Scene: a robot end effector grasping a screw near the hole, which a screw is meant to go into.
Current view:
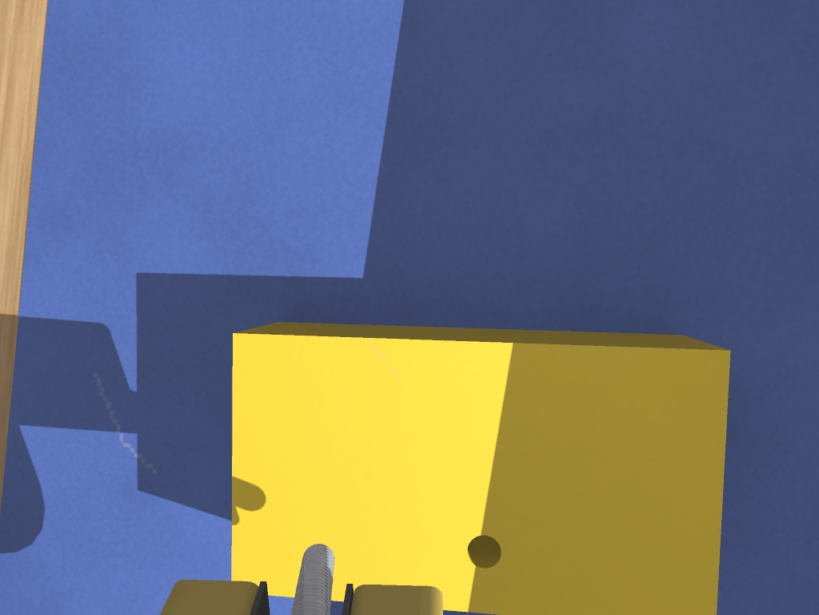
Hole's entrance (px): (484, 551)
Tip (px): (318, 558)
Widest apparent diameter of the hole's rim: 34 px
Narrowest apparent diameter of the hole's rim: 32 px
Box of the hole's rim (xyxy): [467, 535, 501, 568]
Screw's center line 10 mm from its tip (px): (312, 601)
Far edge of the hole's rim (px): (479, 567)
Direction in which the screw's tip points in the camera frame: [-0.08, -0.07, 0.99]
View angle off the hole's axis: 24.3°
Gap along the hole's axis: 9.5 mm
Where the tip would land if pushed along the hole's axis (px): (336, 527)
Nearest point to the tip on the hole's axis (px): (484, 587)
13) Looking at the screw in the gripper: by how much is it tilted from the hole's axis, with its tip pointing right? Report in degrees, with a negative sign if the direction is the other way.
-10.8
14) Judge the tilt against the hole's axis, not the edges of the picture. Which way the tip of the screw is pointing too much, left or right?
It points too much to the left.
